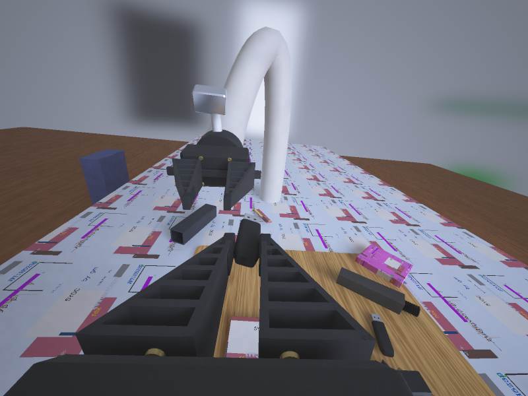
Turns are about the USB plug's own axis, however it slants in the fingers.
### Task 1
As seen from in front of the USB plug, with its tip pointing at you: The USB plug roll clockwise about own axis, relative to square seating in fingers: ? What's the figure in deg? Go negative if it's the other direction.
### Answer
-19
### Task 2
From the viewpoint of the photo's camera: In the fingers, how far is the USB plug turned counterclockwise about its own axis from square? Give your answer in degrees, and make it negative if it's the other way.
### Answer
-19
